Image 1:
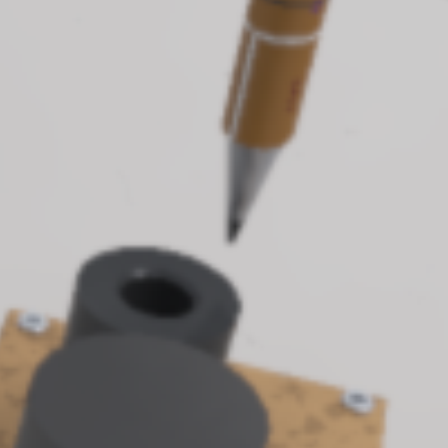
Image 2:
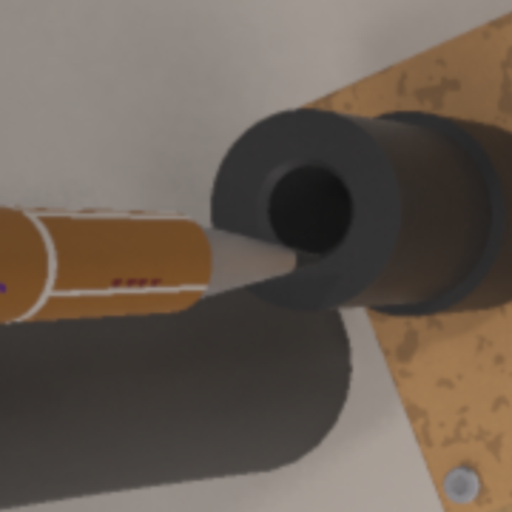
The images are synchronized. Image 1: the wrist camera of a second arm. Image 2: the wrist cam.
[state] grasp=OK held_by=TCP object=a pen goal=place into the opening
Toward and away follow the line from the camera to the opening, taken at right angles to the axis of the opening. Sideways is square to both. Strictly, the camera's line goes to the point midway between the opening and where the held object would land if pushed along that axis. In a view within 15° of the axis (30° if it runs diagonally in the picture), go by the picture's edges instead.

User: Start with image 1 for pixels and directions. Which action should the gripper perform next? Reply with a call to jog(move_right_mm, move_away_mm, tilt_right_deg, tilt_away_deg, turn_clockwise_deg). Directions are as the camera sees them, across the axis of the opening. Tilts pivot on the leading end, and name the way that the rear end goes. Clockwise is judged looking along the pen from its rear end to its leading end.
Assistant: jog(-8.3, -4.6, 2, 5, 0)

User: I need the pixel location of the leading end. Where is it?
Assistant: [230, 243]

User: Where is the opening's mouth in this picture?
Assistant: [157, 292]

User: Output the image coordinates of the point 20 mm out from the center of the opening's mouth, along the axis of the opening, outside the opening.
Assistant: [186, 180]

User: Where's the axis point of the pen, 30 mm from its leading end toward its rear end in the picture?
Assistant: [272, 69]

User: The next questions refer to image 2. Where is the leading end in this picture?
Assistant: [317, 259]

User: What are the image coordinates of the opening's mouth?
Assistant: [304, 209]

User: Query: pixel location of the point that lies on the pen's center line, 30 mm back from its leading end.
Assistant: [81, 263]

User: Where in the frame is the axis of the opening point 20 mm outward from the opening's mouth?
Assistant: [182, 204]

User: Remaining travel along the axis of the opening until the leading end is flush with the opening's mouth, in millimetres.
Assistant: 8 mm

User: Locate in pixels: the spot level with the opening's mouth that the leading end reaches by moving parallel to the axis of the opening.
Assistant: [362, 258]

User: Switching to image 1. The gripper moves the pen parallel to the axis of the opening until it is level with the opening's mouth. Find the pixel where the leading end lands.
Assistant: [217, 289]
